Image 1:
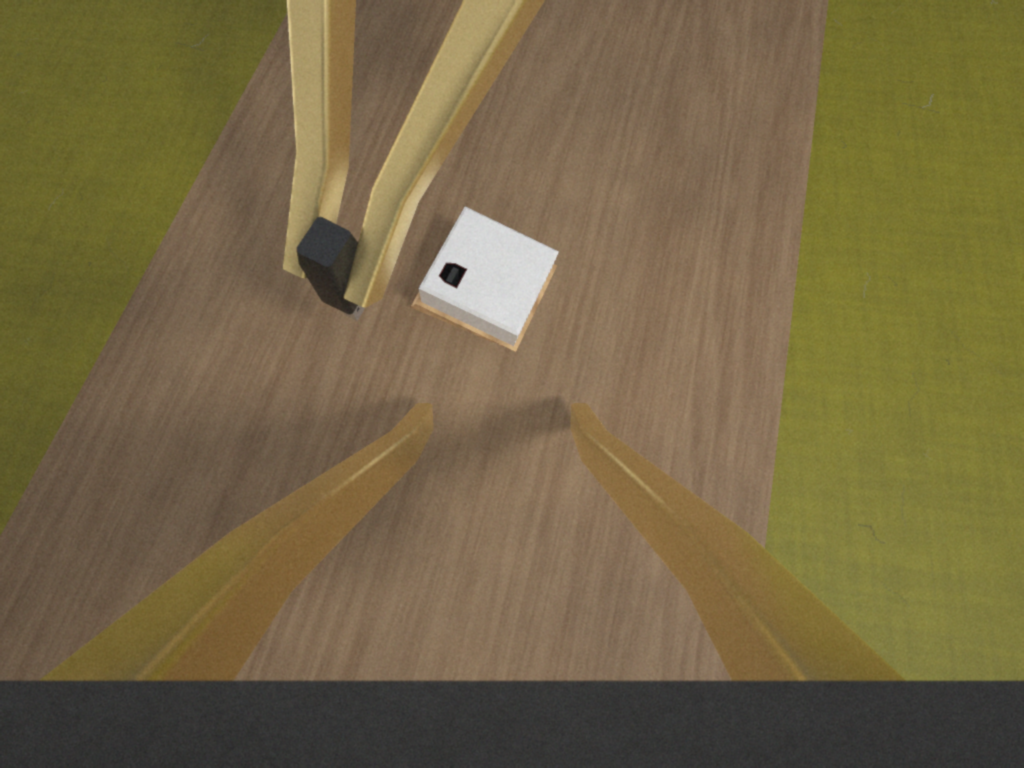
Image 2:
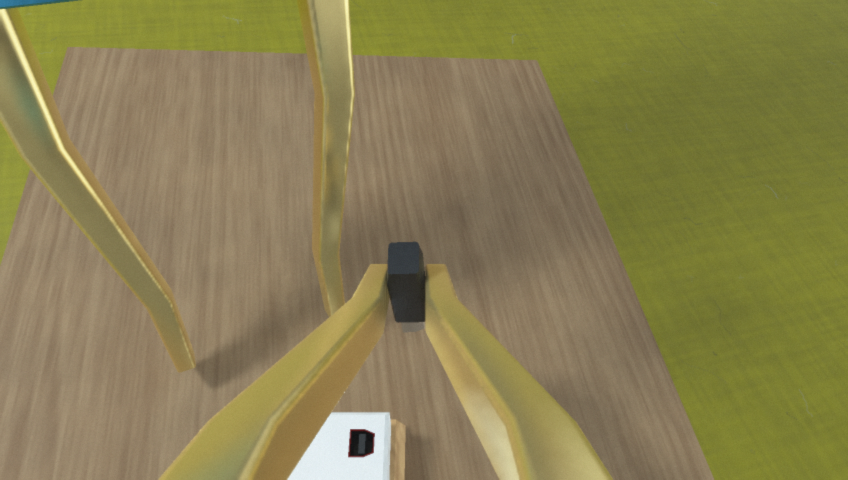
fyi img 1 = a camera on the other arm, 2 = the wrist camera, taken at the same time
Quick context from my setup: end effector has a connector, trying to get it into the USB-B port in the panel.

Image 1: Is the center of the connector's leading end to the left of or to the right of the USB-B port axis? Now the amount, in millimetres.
36.2 mm left
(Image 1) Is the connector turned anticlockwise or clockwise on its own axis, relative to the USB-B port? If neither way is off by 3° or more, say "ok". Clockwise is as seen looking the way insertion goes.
ok
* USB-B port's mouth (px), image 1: [452, 274]
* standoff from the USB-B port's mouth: 22.9 mm
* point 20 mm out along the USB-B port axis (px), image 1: [451, 248]
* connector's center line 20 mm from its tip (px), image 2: [409, 293]
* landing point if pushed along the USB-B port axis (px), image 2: [414, 349]
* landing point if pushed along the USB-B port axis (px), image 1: [367, 329]
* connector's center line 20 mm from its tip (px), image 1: [341, 279]
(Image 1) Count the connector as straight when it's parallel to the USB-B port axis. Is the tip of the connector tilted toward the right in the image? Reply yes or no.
no
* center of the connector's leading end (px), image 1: [353, 306]
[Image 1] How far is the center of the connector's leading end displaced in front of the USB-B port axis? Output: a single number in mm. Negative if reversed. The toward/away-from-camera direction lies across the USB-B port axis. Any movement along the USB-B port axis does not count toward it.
+14.3
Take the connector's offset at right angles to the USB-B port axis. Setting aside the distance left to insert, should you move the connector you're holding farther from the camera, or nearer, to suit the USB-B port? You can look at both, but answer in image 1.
Farther
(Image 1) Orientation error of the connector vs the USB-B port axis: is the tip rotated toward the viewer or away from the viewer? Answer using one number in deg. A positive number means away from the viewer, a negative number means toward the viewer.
+1.4
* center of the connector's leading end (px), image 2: [413, 321]
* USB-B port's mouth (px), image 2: [361, 443]
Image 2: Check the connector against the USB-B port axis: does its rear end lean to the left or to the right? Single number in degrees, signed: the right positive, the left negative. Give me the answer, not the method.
-3.3
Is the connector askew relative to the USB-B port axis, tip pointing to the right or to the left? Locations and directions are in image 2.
right
